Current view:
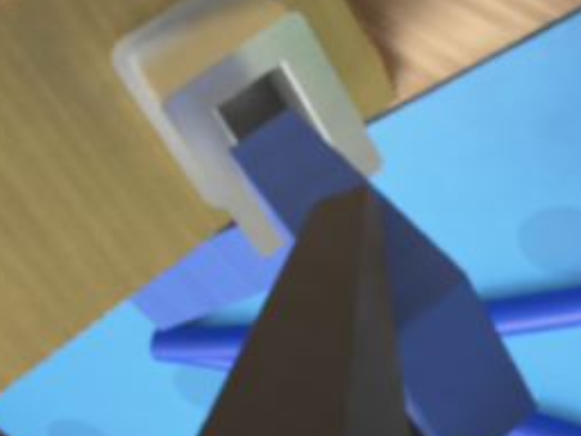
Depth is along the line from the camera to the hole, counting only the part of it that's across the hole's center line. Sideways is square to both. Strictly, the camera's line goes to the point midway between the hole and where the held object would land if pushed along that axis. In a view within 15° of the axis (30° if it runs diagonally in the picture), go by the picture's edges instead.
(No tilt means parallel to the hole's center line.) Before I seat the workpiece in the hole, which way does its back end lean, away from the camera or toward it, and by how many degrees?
Toward the camera, by 2 degrees.
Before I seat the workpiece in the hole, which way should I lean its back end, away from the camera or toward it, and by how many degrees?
Away from the camera, by 2 degrees.
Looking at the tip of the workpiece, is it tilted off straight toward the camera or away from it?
Away
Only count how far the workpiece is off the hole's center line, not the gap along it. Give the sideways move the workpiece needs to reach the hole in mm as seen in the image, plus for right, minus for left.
+2.2 mm
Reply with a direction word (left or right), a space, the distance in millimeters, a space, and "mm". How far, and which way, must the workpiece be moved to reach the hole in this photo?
right 2.2 mm
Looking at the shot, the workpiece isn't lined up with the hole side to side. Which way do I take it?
Right
